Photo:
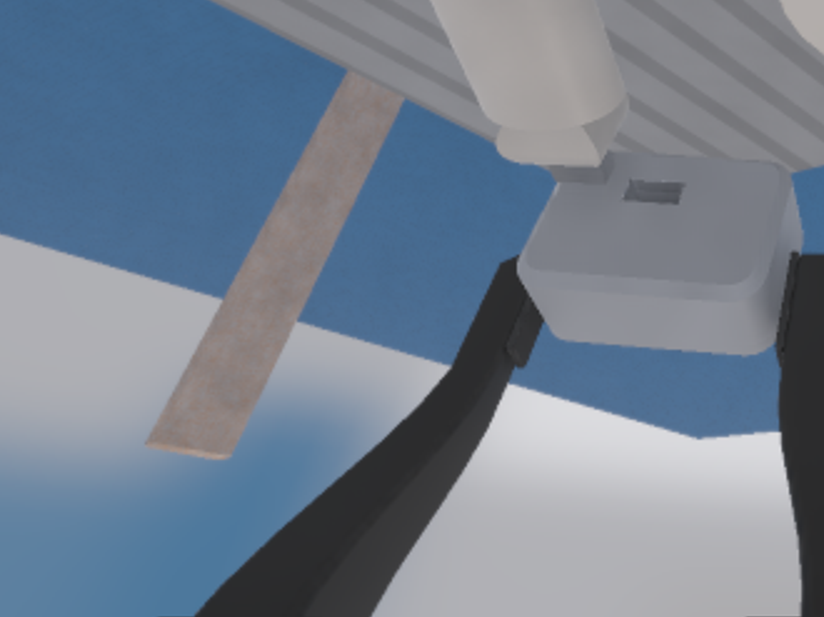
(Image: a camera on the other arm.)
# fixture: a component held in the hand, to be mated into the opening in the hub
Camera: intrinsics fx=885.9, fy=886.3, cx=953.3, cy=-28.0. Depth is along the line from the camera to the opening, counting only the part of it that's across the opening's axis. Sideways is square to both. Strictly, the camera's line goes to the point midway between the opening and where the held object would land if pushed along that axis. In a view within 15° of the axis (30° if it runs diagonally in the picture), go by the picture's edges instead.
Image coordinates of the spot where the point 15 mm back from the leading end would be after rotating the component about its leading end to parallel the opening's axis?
(555, 105)
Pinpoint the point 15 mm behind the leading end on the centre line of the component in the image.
(555, 99)
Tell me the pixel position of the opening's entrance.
(654, 191)
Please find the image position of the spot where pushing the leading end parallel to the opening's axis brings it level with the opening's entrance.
(586, 175)
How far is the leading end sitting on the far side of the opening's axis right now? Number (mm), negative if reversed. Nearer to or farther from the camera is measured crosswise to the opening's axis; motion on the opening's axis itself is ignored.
8
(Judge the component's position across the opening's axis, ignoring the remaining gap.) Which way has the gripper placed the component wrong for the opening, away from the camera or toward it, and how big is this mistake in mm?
Away from the camera, 8 mm.
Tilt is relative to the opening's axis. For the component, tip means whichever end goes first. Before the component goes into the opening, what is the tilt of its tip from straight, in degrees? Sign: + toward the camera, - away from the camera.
+5°
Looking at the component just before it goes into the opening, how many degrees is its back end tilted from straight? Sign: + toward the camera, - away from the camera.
-5°
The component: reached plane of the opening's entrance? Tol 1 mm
Yes
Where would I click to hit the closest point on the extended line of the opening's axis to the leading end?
(653, 189)
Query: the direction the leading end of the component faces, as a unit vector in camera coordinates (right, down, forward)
[0.04, 0.81, 0.58]
